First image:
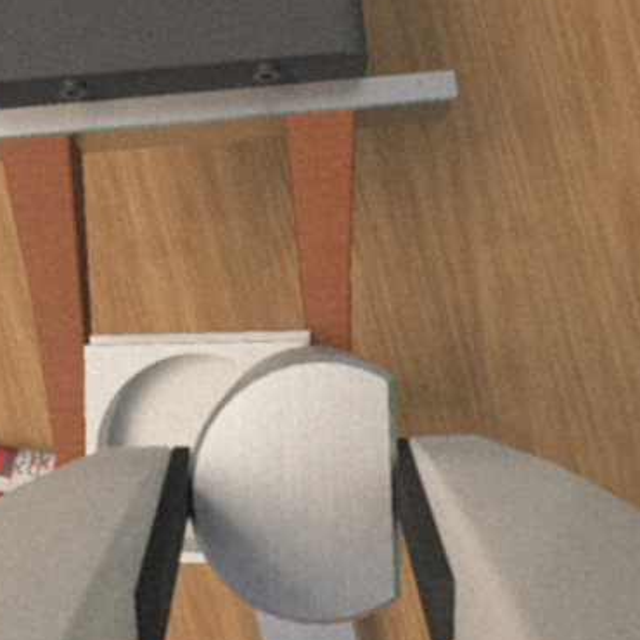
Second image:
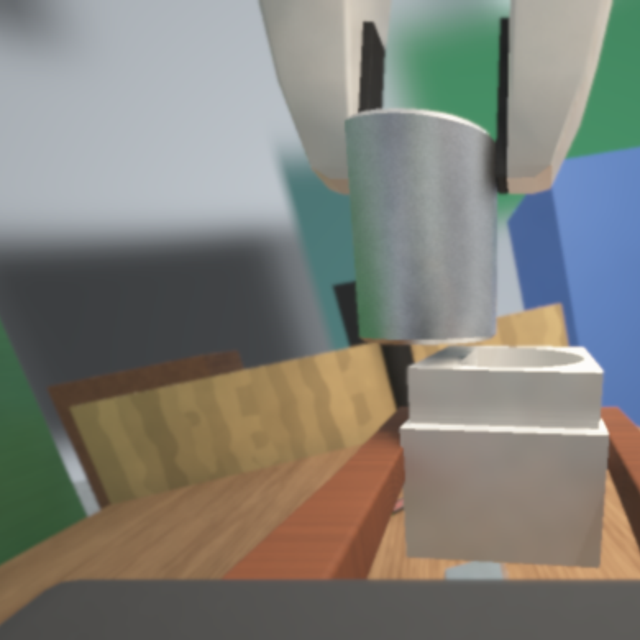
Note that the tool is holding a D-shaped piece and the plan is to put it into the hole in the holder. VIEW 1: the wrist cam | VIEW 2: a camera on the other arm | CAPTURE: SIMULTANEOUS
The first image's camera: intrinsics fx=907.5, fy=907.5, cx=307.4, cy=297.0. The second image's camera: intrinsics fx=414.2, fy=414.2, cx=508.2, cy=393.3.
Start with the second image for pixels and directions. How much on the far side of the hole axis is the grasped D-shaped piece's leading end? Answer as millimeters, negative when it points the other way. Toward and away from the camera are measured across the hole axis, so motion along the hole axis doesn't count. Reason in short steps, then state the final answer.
Leading end at [424, 336], hole at [510, 356]
Gap along the axis ≈ 4.1 mm
Pushed straight in, it lands at [425, 355]
Its miss has a component of 1.2 px to the far side
Scale that way ≈ 0.64 px/mm
Offset = 1.2 / 0.64 = 1.9 mm
Answer: 1.9
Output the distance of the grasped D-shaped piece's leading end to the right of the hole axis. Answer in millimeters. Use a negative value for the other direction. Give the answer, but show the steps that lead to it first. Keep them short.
Leading end at [424, 336], hole at [510, 356]
Gap along the axis ≈ 4.1 mm
Pushed straight in, it lands at [425, 355]
Its miss has a component of 85.2 px left
Scale that way ≈ 4.54 px/mm
Offset = 85.2 / 4.54 = 18.8 mm
Answer: -18.8
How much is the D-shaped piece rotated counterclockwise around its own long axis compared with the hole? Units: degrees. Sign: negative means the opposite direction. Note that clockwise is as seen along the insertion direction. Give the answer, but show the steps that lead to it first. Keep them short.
Across its leading end, its midline runs from [373, 336] to [476, 337]
Matched to the hole, that would run from [373, 335] to [476, 337]
So it's rolled about 1° counterclockwise
Answer: 1
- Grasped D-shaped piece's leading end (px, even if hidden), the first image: [312, 445]
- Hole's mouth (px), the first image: [195, 452]
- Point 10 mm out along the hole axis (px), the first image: [189, 462]
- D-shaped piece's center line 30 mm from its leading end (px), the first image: [318, 478]
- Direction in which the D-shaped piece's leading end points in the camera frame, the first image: [-0.02, 0.02, 1.00]
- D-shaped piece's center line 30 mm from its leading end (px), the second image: [419, 187]
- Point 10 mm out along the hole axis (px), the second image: [511, 310]
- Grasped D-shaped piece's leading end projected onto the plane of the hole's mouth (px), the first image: [311, 441]
